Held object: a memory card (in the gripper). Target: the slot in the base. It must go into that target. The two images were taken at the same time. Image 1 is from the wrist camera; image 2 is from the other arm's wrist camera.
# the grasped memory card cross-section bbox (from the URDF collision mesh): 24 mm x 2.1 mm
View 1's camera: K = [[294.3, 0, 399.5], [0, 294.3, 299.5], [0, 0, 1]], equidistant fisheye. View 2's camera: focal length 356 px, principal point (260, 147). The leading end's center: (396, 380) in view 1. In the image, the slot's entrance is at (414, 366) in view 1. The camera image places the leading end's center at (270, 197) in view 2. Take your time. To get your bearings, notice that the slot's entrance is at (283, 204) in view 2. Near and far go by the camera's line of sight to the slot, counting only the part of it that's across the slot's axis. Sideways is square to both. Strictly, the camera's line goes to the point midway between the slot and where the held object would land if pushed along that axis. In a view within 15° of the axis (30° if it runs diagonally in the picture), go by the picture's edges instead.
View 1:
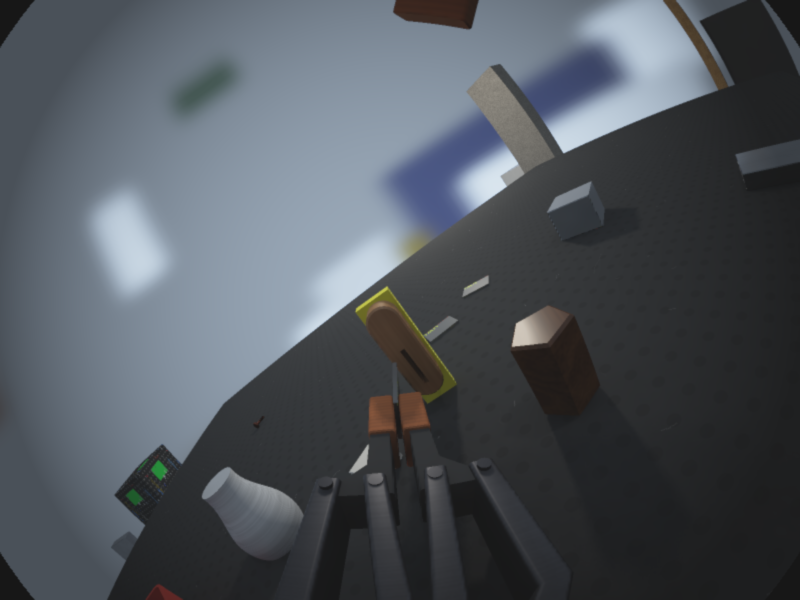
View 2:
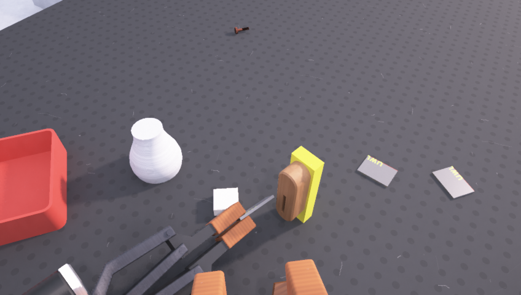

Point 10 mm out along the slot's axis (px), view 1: (417, 374)
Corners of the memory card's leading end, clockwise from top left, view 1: (392, 362), (396, 362), (400, 397), (396, 397)
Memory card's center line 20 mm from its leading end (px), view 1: (397, 405)
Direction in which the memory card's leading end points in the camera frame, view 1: [-0.03, -0.36, 0.93]
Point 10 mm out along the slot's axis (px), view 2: (274, 211)
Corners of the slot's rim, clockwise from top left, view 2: (283, 194), (286, 196), (283, 213), (281, 211)
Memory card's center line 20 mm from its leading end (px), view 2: (249, 211)
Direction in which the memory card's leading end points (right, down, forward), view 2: [0.81, -0.50, 0.31]
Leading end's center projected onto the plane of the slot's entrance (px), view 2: (272, 194)
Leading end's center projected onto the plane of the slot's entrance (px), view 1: (396, 378)
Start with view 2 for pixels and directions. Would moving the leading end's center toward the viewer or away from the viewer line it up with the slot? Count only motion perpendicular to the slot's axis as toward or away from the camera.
Toward
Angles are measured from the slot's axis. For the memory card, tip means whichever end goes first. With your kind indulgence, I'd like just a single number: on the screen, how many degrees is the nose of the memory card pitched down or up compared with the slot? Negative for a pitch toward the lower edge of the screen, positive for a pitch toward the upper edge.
-5°
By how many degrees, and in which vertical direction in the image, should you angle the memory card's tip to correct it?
5° up
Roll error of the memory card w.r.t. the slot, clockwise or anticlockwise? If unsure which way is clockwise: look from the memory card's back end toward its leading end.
Clockwise
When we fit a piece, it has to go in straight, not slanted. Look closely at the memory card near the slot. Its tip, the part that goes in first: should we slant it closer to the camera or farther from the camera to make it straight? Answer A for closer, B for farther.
B
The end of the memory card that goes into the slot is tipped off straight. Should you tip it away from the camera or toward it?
away
